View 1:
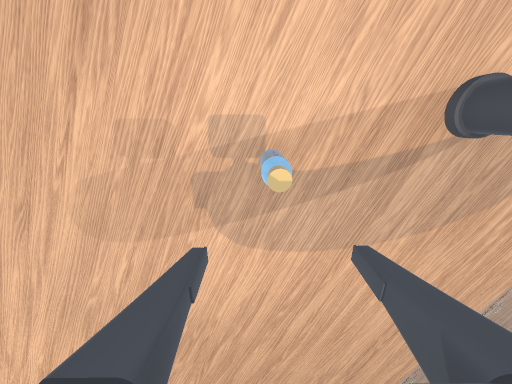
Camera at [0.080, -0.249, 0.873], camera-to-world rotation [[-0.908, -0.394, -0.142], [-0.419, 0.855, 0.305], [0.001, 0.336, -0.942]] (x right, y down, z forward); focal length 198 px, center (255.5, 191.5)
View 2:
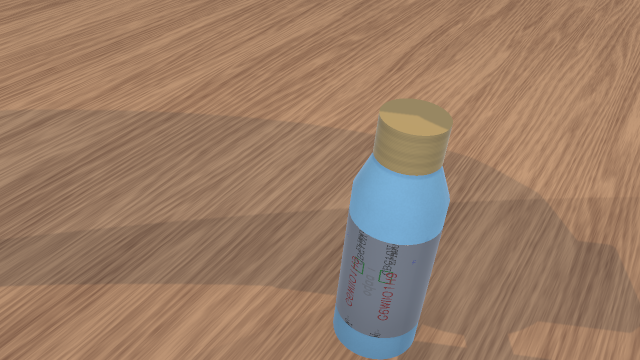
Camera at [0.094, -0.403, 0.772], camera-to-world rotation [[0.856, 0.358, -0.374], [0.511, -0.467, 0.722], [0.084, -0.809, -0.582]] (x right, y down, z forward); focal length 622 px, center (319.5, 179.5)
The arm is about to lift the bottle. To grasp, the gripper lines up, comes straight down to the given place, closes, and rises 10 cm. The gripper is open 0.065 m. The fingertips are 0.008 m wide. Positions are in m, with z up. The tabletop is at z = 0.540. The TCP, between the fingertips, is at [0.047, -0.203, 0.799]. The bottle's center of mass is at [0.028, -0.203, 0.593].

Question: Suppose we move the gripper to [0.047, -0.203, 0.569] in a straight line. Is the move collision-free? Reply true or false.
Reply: false
